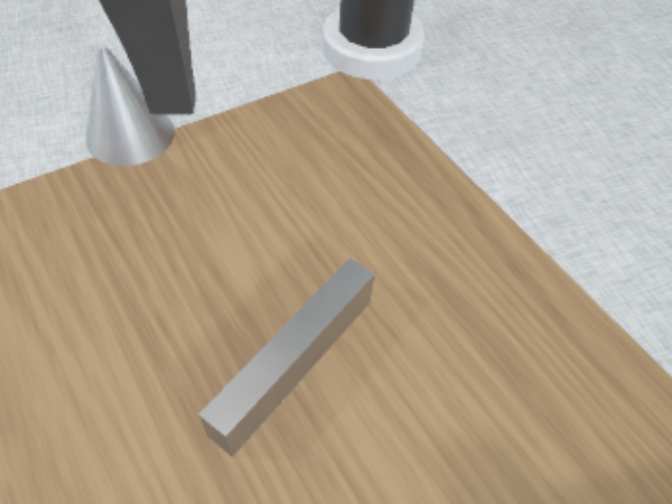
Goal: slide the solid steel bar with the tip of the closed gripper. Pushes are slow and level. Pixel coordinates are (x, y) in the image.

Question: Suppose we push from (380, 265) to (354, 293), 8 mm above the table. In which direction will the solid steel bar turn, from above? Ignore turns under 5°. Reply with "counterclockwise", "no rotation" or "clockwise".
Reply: no rotation
